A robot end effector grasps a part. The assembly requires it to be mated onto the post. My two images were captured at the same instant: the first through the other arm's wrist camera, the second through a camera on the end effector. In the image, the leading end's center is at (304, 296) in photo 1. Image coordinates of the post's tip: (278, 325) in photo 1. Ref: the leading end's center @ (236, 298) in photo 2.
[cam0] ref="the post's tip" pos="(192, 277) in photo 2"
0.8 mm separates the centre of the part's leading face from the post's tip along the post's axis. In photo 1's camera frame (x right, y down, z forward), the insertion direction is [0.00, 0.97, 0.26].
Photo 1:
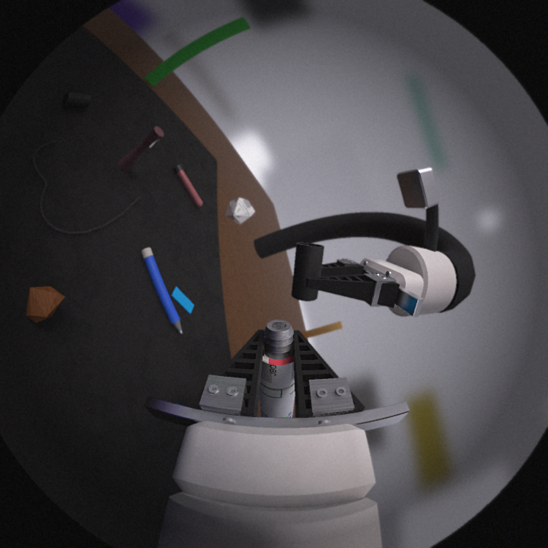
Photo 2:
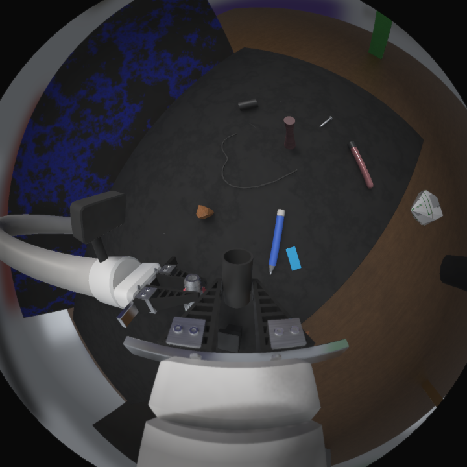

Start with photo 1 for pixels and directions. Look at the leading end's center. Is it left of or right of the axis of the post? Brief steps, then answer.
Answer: Leading end at (304, 296), post at (278, 325)
Gap along the axis ≈ 0.8 mm
Pushed straight on, it lands at (304, 297)
Its miss has a component of 23.5 px right
Scale that way ≈ 1.54 px/mm
Offset = 23.5 / 1.54 = 15.3 mm
Answer: right

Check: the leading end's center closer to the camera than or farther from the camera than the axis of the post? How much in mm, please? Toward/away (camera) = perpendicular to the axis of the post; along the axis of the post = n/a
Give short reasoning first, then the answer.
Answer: Photo 1: leading end at (304, 296), post at (278, 325)
Photo 2: leading end at (236, 298), post at (192, 277)
Let g be the gap along the axis, d the offset away from photo 1's camera, and s the offset to the right in photo 1
s ≈ 15.2 mm
In photo 1 it looks 22.0 mm out along the axis: 0.87 g + 0.49 d - 0.04 s = 22.0
In photo 2 it looks 31.0 mm across the axis (right is positive): 0.86 d - 0.5 s = 31.0
Solving: g = 0.7 mm, d = 44.9 mm
Answer: farther, 44.9 mm
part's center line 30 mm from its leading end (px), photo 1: (309, 256)
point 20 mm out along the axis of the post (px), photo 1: (279, 291)
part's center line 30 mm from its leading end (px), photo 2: (237, 267)
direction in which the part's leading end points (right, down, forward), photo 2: [0.01, 0.90, 0.43]
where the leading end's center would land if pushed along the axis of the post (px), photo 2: (236, 299)

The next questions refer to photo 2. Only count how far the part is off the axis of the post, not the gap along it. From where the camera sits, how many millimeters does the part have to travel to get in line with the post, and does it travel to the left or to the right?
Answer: 35.8 mm, to the left

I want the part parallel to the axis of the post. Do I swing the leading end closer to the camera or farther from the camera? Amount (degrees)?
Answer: closer, 3°
